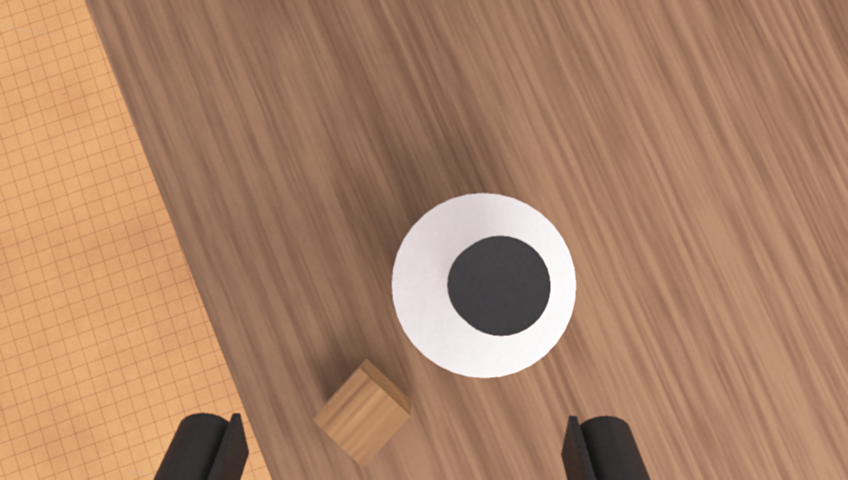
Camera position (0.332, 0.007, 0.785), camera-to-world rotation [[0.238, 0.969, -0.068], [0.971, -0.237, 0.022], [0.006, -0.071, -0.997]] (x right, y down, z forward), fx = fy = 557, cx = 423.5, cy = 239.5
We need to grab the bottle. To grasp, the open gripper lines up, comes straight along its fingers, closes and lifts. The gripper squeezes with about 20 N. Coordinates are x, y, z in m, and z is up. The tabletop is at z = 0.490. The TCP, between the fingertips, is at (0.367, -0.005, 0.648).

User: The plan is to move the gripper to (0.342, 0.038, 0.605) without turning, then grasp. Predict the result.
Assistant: It's held firmly, and lifts cleanly.

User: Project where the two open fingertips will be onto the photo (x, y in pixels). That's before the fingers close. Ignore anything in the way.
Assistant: (401, 284) and (639, 286)

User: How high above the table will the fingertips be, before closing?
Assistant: 0.115 m
